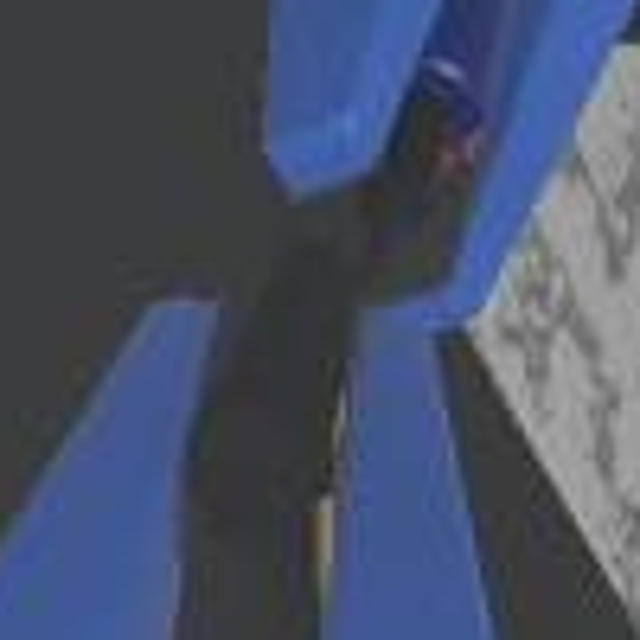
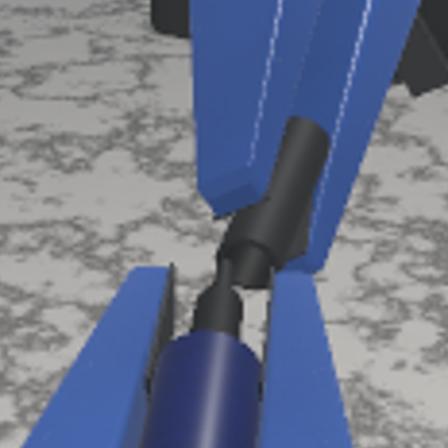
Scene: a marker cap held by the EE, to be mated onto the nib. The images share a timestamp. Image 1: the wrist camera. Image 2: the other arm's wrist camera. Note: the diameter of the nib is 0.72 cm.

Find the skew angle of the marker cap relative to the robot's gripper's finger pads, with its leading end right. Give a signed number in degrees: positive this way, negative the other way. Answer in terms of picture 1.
5

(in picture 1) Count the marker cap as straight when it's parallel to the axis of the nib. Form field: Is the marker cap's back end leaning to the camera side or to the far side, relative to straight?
The back end leans 15° to the camera side.

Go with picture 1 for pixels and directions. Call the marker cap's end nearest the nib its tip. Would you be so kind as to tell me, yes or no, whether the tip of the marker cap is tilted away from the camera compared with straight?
Yes

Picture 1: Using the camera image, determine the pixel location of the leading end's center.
(316, 295)

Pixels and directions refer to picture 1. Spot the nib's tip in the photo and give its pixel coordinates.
(375, 269)

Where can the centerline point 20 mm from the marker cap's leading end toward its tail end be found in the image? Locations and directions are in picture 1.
(275, 398)

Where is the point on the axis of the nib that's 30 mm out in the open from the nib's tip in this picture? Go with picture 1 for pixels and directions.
(312, 505)

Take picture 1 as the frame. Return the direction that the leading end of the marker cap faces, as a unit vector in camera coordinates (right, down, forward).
[0.16, -0.39, 0.91]

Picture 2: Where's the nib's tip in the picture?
(225, 265)

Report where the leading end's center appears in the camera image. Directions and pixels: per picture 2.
(247, 265)

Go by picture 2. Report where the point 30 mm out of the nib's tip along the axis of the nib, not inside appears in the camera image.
(240, 163)

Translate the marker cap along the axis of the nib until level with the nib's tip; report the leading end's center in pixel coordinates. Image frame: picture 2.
(245, 286)

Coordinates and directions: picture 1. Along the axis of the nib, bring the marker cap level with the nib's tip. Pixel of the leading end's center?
(327, 258)
